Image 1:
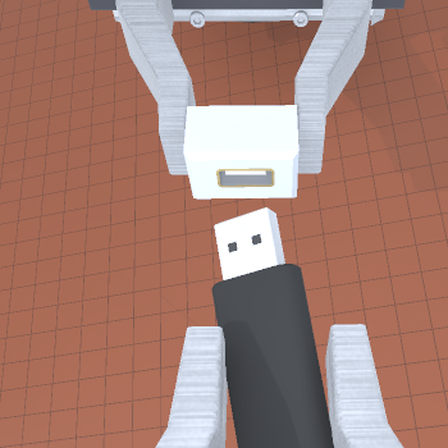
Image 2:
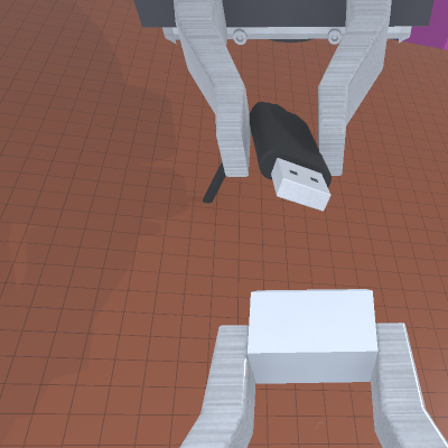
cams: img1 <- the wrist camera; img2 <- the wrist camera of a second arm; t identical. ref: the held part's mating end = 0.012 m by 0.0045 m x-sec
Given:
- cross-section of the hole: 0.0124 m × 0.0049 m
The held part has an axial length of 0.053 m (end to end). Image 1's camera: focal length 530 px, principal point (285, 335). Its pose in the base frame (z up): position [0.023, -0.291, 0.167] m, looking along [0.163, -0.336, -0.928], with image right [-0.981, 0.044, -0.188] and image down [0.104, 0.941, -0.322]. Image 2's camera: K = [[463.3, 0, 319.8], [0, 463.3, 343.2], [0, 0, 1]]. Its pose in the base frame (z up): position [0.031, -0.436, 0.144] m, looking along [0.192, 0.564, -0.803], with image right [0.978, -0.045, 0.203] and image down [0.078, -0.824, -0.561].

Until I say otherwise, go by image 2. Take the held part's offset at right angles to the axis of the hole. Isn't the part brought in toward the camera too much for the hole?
Yes
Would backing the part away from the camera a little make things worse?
No
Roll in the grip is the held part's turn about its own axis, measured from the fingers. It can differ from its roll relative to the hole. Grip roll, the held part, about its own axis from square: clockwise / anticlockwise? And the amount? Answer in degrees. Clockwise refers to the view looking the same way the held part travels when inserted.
anticlockwise, 23.8°
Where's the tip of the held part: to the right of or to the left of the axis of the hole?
left
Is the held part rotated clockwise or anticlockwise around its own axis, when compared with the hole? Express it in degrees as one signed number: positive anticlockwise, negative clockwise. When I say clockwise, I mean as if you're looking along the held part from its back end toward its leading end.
25.3
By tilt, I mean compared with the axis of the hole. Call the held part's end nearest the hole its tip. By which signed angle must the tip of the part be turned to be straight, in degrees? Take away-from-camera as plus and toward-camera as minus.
+18.7°
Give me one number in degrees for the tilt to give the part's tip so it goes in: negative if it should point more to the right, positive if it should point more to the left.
+9.0°
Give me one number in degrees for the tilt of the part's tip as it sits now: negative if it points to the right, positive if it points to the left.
-9.0°
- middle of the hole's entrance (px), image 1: (245, 178)
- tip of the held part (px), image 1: (244, 218)
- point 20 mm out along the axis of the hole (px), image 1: (244, 247)
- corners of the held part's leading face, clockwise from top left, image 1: (213, 224), (267, 206), (276, 212), (224, 229)
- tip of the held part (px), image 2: (304, 195)
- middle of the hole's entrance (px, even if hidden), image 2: (309, 304)
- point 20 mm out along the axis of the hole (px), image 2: (308, 236)
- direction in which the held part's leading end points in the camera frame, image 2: [0.18, 0.68, -0.71]
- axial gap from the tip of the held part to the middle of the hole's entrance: 21.7 mm
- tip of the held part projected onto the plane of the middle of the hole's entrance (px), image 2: (304, 272)
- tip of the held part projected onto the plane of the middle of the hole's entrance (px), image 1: (246, 138)
